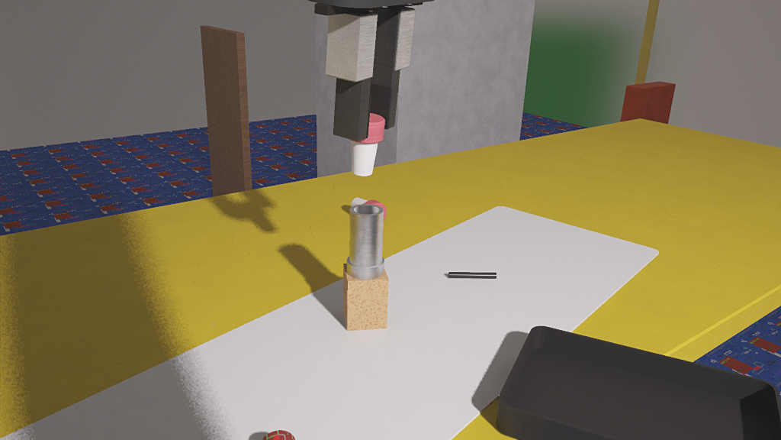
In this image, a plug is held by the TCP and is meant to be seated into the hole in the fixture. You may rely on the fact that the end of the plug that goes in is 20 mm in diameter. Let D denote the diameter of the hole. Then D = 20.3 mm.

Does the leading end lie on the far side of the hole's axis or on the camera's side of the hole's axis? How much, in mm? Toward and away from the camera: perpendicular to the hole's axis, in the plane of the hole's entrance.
Hard to tell from this view: probably between 0.0 mm and 10.0 mm to the far side. I'd look again from closer, or from another side.
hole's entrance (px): (366, 209)
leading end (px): (362, 172)
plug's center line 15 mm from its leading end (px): (363, 153)
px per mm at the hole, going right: 1.3
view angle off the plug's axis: 69 degrees
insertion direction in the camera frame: [-0.03, 0.93, 0.36]
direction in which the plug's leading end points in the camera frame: [-0.10, 0.90, 0.43]
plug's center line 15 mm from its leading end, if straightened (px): (362, 153)
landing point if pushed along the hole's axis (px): (361, 208)
